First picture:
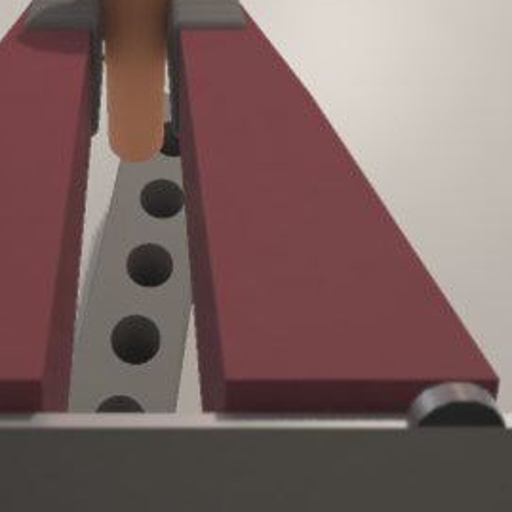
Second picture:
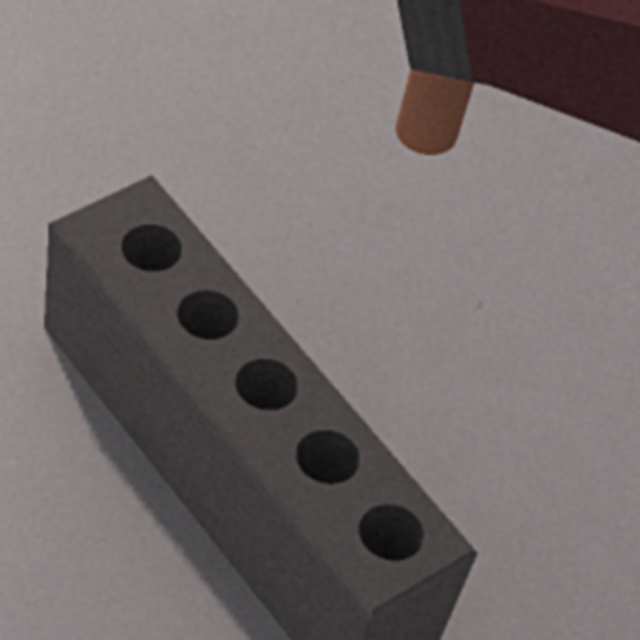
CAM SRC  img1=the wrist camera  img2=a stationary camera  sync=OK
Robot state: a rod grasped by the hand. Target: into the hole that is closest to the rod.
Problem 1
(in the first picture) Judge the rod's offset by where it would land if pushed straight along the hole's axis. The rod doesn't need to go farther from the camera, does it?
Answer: Yes, it does.
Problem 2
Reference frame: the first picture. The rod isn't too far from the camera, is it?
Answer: No, it isn't.
